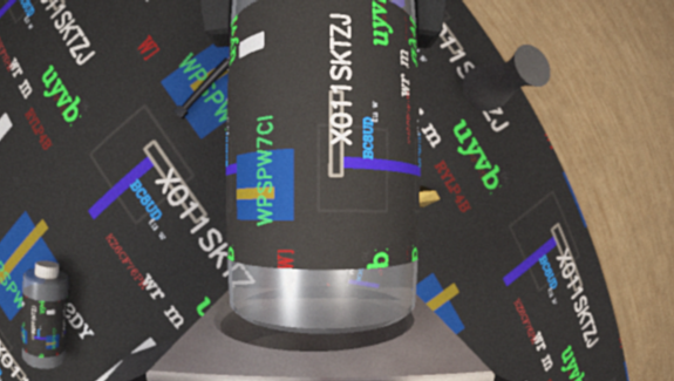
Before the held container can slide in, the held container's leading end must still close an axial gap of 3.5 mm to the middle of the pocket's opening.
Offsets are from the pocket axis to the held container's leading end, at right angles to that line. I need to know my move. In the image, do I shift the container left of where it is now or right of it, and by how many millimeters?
Left of it, 3 mm
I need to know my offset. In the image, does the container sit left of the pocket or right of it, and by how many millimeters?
Right of it, 3 mm
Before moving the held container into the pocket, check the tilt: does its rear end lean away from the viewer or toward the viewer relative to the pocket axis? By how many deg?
0.0°
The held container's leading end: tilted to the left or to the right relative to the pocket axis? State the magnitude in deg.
0.0°
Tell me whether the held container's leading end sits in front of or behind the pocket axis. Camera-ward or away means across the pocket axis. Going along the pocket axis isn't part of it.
in front
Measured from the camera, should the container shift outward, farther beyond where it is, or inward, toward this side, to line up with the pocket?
Outward
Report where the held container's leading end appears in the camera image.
(322, 304)
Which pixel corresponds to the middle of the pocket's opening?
(313, 313)
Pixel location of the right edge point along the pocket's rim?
(405, 313)
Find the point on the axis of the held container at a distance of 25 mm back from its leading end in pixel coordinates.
(322, 222)
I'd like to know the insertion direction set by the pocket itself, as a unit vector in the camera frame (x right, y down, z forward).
[0.00, 0.98, 0.21]
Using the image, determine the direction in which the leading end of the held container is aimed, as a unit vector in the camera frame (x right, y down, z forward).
[0.00, 0.98, 0.21]
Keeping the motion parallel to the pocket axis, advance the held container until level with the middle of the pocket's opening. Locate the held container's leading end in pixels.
(322, 315)
